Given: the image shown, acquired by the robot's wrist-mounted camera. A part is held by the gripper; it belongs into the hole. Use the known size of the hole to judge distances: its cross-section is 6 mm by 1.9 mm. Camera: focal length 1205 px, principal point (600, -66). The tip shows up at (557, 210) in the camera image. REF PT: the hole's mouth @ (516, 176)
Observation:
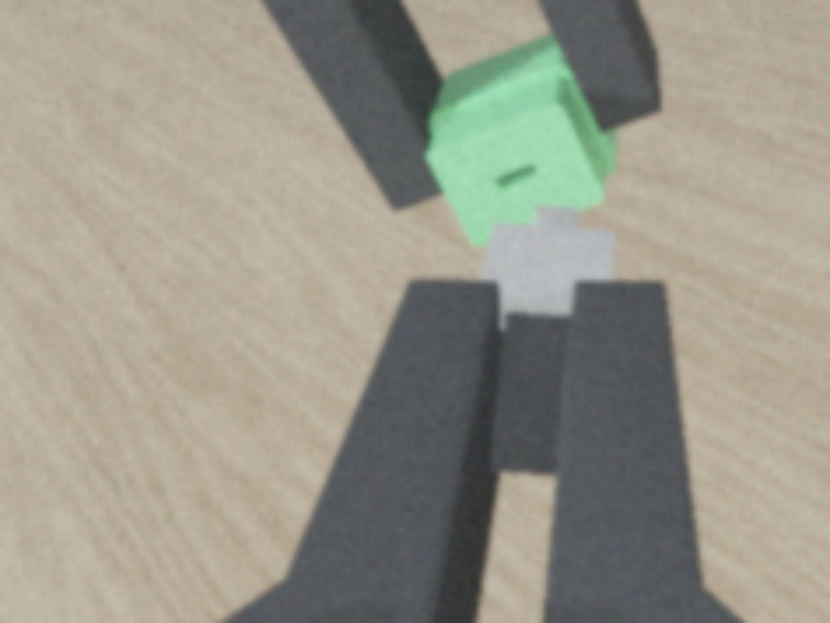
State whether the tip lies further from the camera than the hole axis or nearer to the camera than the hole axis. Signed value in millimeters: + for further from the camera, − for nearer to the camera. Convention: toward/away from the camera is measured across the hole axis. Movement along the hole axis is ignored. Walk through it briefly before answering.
Tip at (557, 210), hole at (516, 176)
Gap along the axis ≈ 11.1 mm
Pushed straight in, it lands at (562, 168)
Its miss has a component of 15.6 px nearer to the camera
Scale that way ≈ 6.68 px/mm
Offset = 15.6 / 6.68 = 2.3 mm
Final answer: -2.3
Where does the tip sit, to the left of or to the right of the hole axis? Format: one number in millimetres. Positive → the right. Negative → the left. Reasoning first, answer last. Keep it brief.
Tip at (557, 210), hole at (516, 176)
Gap along the axis ≈ 11.1 mm
Pushed straight in, it lands at (562, 168)
Its miss has a component of 44.6 px to the right
Scale that way ≈ 7.45 px/mm
Offset = 44.6 / 7.45 = 6.0 mm
Final answer: 6.0
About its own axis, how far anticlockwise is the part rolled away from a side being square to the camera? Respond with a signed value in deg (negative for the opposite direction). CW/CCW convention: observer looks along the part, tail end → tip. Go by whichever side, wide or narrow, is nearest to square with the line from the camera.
3
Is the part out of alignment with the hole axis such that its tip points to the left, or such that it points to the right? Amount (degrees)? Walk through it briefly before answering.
Tip at (557, 210)
30 mm back along its center line: (537, 361)
If it were straight, that would be at (537, 361)
The difference has a component of 0.0 px to the left
At about 9.86 px/mm, that's 0.0 / 9.86 = 0.0 mm
Its tail end leans asin(0.0 / 30) = 0° that way
Final answer: 0°
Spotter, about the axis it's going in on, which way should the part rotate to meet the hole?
Counterclockwise
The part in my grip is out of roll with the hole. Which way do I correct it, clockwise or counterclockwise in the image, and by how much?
Counterclockwise, by 27°.
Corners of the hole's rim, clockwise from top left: (492, 178), (533, 163), (539, 175), (498, 190)
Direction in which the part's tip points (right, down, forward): [0.03, -0.29, 0.96]
